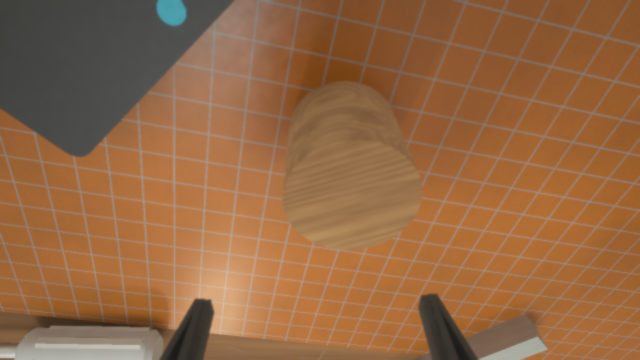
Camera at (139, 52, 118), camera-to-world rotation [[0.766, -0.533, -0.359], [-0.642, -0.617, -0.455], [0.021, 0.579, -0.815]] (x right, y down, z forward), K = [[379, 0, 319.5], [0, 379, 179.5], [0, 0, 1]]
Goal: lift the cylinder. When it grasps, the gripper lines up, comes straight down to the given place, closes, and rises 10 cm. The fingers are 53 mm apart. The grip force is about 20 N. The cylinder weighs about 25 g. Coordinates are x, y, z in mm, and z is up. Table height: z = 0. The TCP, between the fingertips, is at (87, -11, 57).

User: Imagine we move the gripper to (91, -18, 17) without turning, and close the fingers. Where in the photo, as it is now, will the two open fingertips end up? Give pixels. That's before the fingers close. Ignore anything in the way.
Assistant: (262, 212) and (414, 210)

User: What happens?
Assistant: It slips out as the fingers close.

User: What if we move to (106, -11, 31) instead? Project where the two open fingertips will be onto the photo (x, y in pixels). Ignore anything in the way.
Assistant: (275, 203) and (455, 200)

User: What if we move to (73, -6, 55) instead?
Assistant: (166, 313) and (363, 309)

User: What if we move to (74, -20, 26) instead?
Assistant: (227, 258) and (380, 255)

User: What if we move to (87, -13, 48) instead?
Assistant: (224, 281) and (414, 277)

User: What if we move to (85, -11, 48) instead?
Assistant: (216, 280) and (407, 276)

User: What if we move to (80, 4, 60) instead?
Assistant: (141, 298) and (364, 293)
